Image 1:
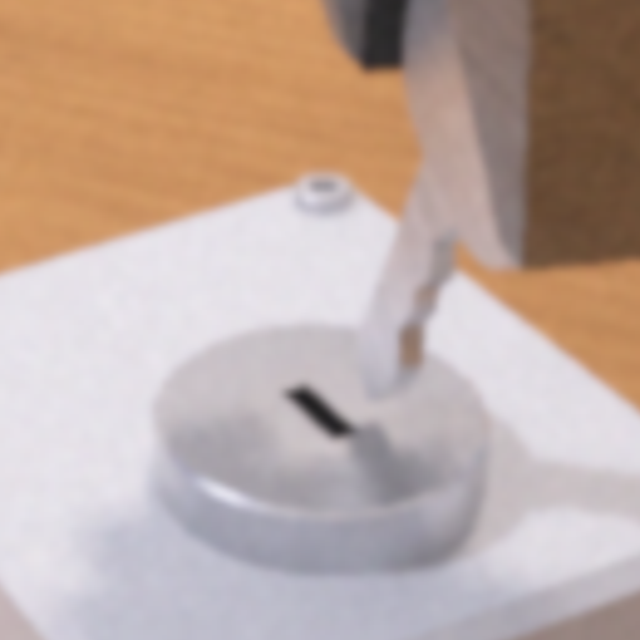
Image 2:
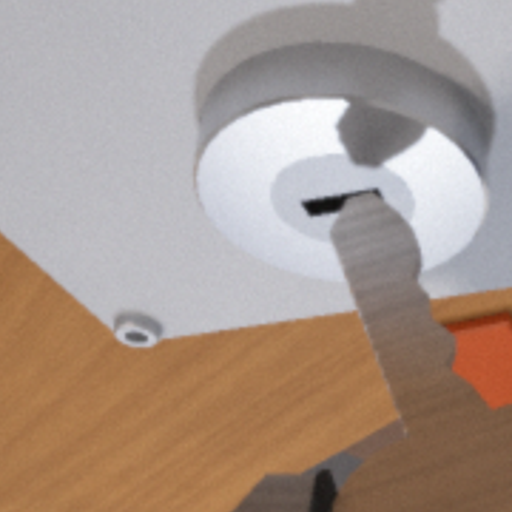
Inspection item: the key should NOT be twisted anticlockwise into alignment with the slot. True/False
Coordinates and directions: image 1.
False

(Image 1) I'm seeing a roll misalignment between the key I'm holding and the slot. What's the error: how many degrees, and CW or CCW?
13° CW

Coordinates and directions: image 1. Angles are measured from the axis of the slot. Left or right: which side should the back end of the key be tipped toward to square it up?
Left

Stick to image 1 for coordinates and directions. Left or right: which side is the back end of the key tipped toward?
Right

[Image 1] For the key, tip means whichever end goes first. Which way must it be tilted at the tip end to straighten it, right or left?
right

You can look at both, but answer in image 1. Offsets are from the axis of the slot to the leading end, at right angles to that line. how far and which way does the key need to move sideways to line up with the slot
4 mm left

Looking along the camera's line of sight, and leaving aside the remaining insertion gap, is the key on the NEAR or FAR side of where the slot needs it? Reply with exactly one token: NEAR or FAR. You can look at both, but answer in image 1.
NEAR

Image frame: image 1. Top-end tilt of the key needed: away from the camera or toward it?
The top end needs tilting 17° away from the camera.

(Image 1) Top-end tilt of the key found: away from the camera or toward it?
The top end is tilted 17° toward the camera.
